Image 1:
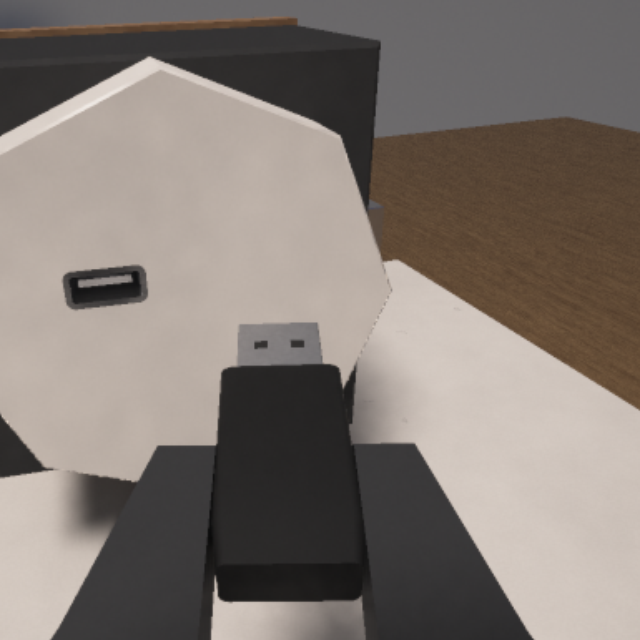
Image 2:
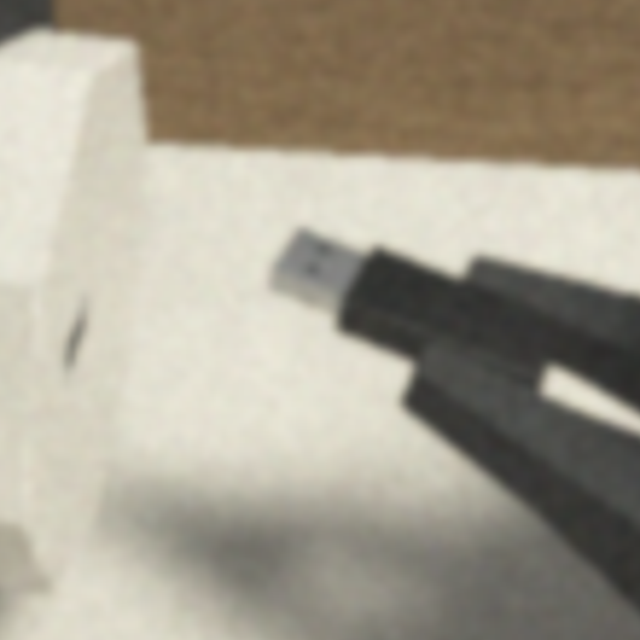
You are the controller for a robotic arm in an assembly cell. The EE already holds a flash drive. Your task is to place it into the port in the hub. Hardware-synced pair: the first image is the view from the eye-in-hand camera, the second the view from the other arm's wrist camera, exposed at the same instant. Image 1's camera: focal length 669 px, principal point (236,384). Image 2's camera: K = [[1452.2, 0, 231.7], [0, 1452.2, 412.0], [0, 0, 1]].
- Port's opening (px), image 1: (106,287)
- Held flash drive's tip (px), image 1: (278,334)
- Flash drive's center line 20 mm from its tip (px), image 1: (282,422)
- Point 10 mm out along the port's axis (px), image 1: (109,310)
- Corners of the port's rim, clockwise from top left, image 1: (68,278), (139,270), (142,296), (72,304)
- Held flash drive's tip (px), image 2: (281,256)
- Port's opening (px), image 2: (75,336)
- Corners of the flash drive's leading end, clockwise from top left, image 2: (298,223), (292,245), (264,289), (270,267)
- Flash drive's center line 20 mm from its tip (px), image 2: (401,305)
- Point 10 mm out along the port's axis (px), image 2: (144,346)
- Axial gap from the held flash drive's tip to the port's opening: 27 mm
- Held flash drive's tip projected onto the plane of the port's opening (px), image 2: (111,233)
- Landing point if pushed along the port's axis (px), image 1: (239,271)
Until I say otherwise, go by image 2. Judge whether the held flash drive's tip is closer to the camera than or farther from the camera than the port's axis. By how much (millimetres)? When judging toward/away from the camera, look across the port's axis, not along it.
19 mm farther
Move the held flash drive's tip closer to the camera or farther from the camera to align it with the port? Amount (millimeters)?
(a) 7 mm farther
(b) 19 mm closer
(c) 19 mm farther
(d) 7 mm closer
b
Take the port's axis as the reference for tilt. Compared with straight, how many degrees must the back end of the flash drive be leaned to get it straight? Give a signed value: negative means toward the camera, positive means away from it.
+6°
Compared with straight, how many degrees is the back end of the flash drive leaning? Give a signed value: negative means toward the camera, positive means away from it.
-6°
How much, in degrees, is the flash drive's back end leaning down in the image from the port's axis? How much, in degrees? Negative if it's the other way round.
15
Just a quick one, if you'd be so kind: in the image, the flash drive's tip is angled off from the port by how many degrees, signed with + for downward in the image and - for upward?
-15°
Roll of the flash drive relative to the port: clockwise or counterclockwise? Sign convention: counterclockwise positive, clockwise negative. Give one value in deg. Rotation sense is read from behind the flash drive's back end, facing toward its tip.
2
